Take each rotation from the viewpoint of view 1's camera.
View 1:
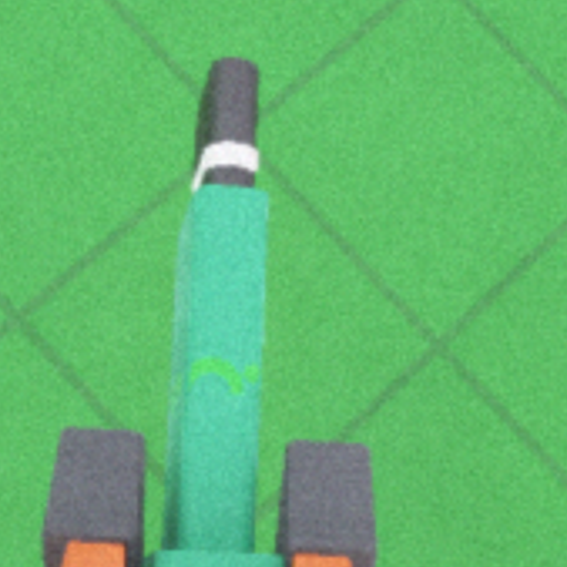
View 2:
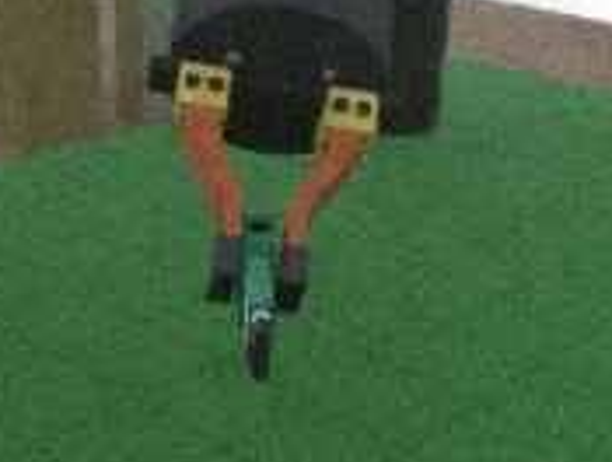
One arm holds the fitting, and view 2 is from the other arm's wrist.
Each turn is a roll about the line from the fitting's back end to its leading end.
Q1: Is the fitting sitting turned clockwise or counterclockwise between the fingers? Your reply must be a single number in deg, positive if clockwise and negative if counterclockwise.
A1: 7
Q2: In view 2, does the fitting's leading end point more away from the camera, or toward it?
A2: toward
